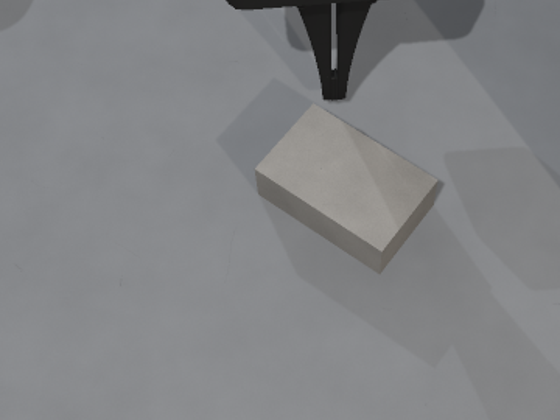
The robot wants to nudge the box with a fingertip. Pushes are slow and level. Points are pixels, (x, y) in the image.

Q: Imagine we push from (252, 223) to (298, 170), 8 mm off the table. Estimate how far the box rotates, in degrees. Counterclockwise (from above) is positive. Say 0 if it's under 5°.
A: -26
